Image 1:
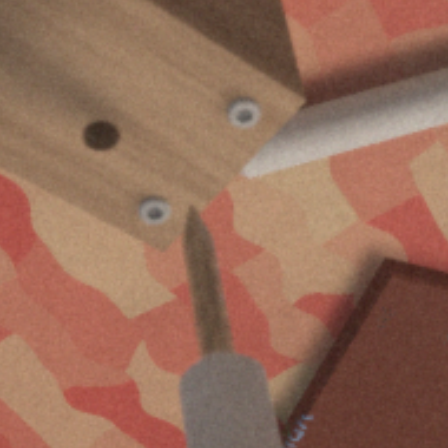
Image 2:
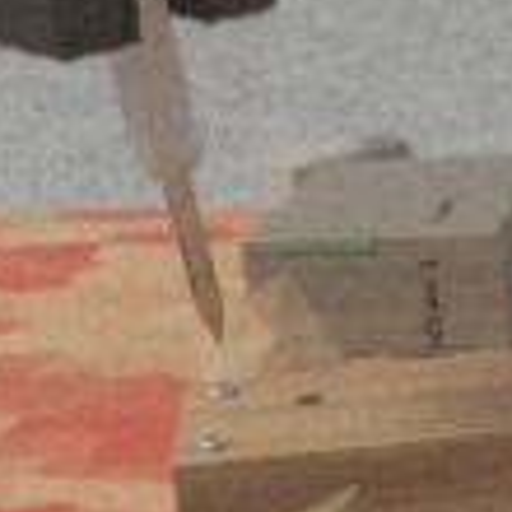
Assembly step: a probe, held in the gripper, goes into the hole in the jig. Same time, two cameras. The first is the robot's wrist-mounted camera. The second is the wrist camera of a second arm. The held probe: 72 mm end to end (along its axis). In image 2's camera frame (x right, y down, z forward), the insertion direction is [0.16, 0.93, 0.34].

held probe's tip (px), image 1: (191, 206)
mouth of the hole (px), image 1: (101, 136)
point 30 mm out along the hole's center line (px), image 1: (98, 309)
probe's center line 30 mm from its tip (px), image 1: (229, 421)
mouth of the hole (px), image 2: (311, 399)
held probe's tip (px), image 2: (220, 346)
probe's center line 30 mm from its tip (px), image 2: (161, 125)
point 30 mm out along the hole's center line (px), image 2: (282, 180)
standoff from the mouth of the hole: 9.9 mm
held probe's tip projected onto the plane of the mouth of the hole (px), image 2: (231, 417)
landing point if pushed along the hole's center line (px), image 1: (186, 156)
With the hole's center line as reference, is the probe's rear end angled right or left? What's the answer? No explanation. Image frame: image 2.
left
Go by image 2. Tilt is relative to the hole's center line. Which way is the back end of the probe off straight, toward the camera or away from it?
Away from the camera, by 3°.
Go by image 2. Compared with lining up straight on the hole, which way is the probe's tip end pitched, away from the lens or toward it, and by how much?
Toward the lens, 3°
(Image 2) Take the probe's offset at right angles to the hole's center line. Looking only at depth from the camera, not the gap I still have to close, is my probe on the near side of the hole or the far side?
It's on the near side.
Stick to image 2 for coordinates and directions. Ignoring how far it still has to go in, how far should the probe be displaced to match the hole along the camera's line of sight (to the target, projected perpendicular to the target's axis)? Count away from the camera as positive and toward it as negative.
+2.5 mm
